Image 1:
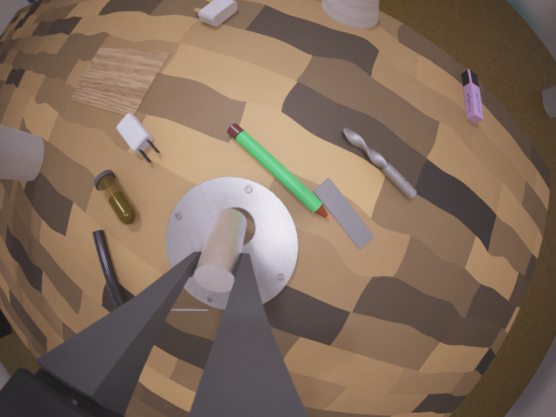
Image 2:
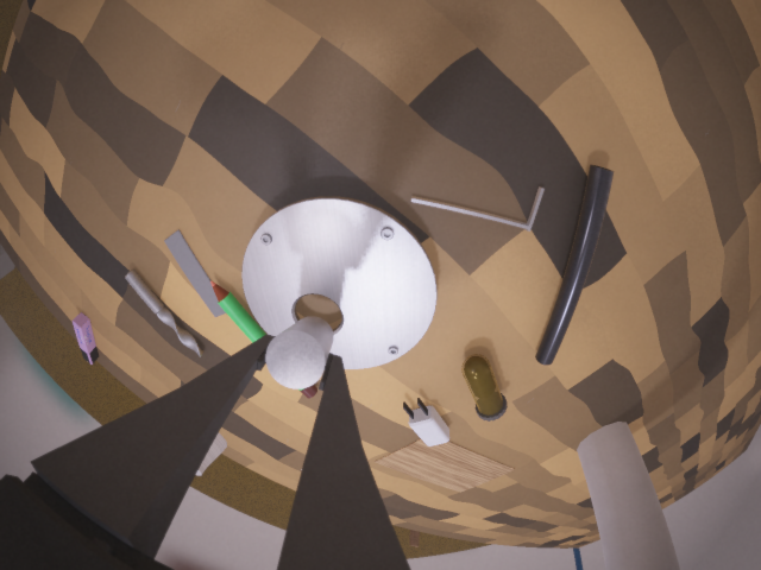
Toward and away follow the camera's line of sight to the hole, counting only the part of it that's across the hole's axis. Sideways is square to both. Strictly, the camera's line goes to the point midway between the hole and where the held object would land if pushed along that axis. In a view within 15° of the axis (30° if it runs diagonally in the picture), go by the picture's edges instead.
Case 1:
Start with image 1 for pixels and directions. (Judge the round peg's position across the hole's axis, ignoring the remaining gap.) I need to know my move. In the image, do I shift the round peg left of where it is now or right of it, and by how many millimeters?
Right of it, 1.4 mm
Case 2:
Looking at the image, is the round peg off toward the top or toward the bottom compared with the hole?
It's off toward the top of the image.
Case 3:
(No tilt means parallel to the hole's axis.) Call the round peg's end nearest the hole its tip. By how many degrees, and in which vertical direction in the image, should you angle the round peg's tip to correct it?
33° down
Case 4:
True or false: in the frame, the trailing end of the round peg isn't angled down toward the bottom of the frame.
False
